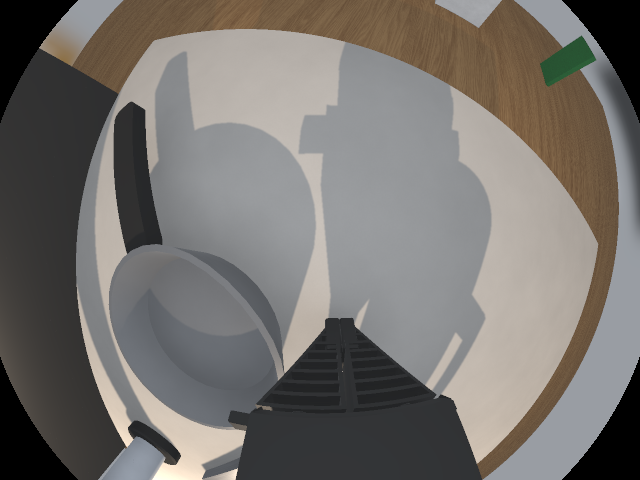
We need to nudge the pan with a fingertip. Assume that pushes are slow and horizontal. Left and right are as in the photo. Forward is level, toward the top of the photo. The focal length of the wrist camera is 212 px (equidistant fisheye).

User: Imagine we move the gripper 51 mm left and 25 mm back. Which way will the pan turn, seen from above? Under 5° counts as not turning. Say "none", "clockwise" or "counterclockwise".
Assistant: clockwise

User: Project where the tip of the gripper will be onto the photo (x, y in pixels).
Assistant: (258, 358)

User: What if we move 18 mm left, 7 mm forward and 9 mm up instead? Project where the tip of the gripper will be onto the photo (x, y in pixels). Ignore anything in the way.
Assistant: (306, 325)

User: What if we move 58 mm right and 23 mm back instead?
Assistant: (421, 351)
